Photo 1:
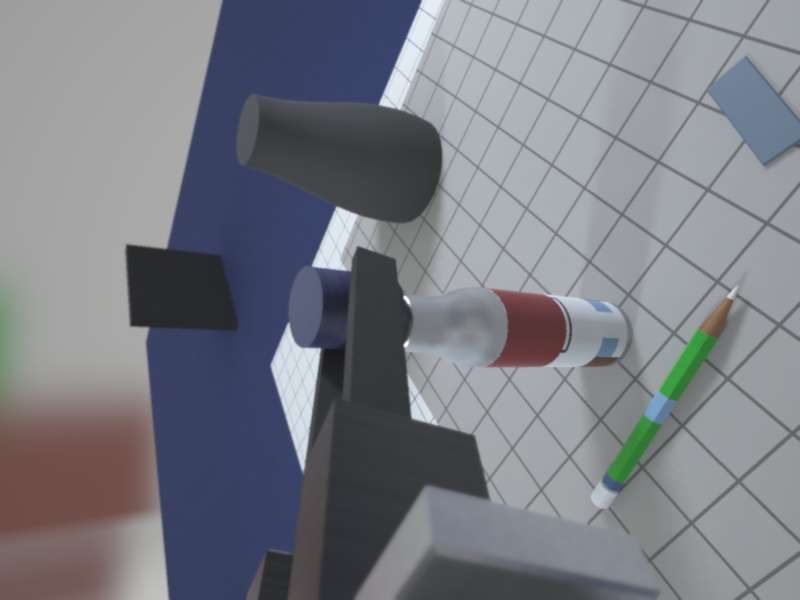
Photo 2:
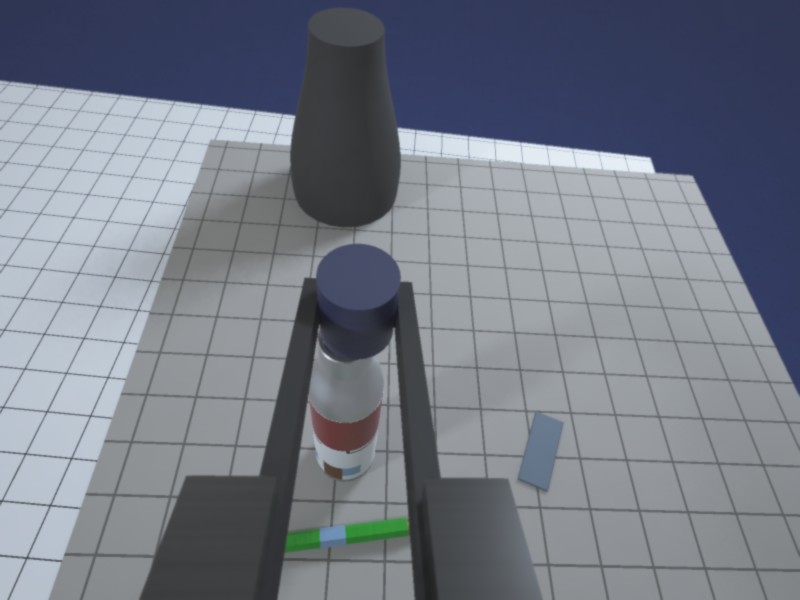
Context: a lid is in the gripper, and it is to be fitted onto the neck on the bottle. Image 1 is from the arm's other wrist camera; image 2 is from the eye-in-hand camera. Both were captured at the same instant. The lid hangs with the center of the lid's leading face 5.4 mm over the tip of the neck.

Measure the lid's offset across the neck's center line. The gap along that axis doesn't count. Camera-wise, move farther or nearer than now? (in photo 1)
Farther
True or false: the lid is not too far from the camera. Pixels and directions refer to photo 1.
True
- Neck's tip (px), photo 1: (395, 322)
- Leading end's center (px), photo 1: (384, 312)
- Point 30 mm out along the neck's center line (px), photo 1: (312, 318)
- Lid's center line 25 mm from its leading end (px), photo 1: (314, 307)
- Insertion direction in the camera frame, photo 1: [0.83, 0.07, 0.56]
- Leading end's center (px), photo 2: (356, 327)
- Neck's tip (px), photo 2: (346, 337)
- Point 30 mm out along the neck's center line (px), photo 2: (346, 284)
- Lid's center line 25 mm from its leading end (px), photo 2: (358, 281)
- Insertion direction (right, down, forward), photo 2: [-0.09, 0.58, 0.81]
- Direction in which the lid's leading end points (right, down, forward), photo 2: [-0.09, 0.58, 0.81]
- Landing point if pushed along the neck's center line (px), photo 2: (356, 336)
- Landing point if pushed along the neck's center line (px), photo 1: (398, 313)
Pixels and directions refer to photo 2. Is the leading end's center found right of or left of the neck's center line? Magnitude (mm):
Right, 3 mm
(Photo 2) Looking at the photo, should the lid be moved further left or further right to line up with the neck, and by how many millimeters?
Further left, 3 mm
